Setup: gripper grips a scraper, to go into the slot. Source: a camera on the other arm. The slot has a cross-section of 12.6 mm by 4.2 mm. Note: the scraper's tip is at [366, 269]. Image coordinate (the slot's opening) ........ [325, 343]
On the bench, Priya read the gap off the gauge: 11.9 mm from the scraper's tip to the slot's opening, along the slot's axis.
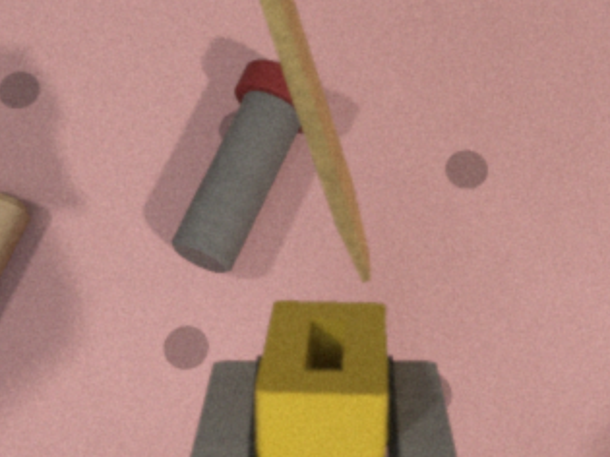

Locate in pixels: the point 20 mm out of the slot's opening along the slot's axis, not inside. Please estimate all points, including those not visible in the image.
[326, 179]
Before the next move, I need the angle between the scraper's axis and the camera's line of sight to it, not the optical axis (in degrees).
64 degrees
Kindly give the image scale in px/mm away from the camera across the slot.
4.1
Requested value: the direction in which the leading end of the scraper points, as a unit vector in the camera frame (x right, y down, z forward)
[0.30, 0.86, 0.42]
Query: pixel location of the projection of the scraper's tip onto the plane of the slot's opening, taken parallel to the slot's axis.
[364, 367]
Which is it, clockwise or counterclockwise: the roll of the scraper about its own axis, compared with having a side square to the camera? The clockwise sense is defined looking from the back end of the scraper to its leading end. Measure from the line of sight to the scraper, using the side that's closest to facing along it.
clockwise
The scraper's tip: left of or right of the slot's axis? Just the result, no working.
right
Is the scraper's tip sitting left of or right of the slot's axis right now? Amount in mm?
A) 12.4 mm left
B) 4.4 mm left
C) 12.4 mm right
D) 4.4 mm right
D
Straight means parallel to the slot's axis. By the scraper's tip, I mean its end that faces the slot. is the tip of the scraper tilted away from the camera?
yes
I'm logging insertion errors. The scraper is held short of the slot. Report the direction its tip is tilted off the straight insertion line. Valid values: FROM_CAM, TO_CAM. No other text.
FROM_CAM
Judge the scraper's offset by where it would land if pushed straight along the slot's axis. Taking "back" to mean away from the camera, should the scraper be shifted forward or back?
back
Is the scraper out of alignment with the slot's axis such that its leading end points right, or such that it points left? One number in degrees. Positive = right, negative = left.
18
